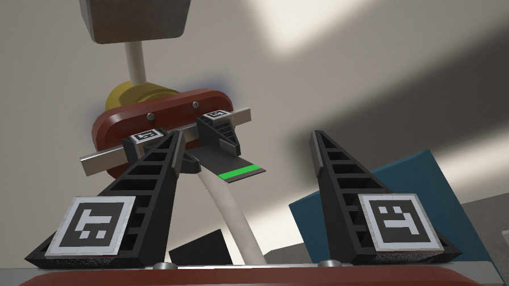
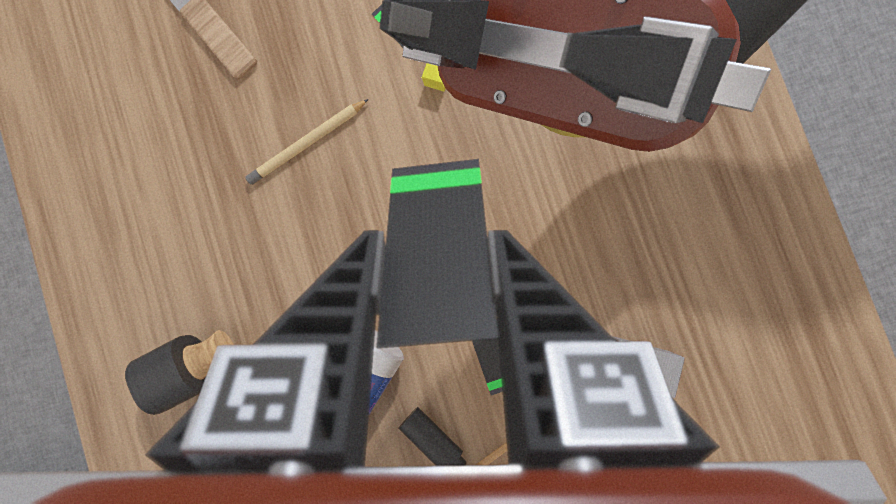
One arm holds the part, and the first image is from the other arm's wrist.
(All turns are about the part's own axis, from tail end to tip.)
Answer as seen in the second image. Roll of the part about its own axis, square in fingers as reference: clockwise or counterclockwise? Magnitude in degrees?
8.0° counterclockwise

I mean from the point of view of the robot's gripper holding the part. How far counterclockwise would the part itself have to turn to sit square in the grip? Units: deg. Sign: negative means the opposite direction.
-8.0

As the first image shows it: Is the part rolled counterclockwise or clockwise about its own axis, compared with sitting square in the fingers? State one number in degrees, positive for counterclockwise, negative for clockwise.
-8.0

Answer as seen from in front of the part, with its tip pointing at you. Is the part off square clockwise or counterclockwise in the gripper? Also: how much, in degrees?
8.0° clockwise
